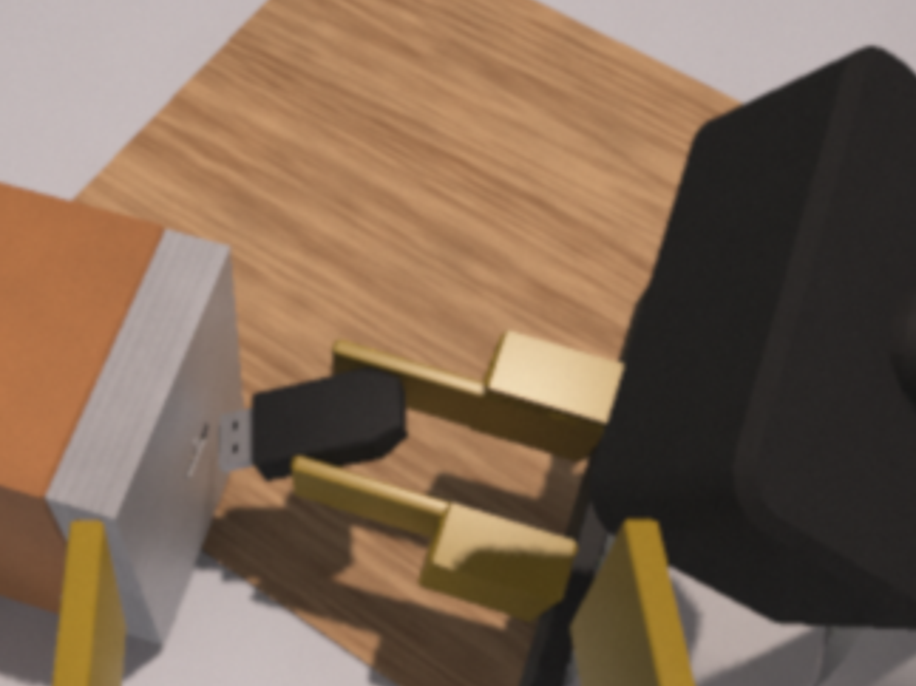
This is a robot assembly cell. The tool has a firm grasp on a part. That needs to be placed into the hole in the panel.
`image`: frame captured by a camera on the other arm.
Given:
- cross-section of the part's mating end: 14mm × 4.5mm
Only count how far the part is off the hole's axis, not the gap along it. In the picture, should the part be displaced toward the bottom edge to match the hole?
Yes

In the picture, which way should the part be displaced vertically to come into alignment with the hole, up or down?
Down

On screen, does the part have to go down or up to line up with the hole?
Down

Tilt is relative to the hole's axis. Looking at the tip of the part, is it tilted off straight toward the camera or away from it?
Away

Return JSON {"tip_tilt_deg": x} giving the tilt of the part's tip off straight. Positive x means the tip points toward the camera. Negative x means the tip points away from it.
{"tip_tilt_deg": -10}

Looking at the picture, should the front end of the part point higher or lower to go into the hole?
higher

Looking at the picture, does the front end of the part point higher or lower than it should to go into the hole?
lower

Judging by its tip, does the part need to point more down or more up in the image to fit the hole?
up
